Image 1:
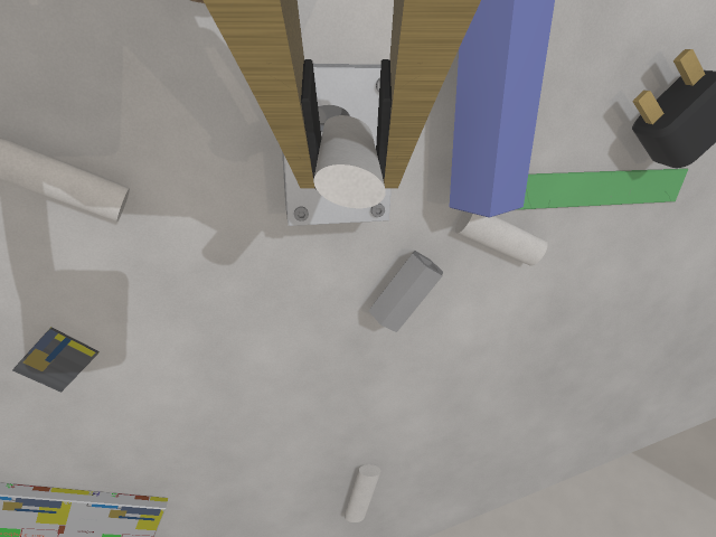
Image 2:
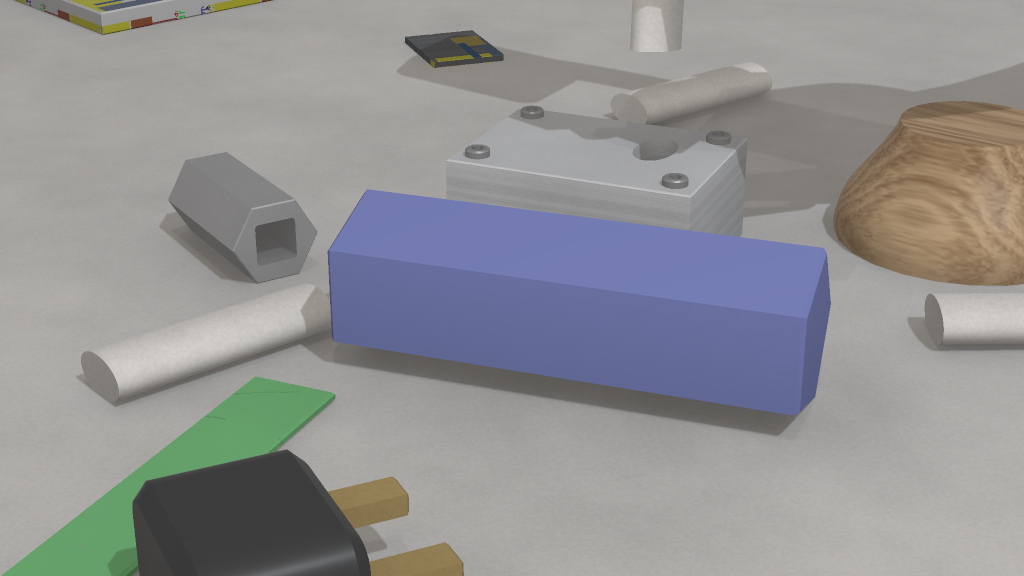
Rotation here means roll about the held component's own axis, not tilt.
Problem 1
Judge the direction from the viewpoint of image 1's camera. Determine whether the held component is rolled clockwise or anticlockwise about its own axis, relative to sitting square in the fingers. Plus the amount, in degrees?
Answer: Clockwise, 15 deg
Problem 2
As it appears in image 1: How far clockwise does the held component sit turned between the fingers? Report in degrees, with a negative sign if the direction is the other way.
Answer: 15
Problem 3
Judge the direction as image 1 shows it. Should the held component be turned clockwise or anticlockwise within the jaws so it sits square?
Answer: Anticlockwise
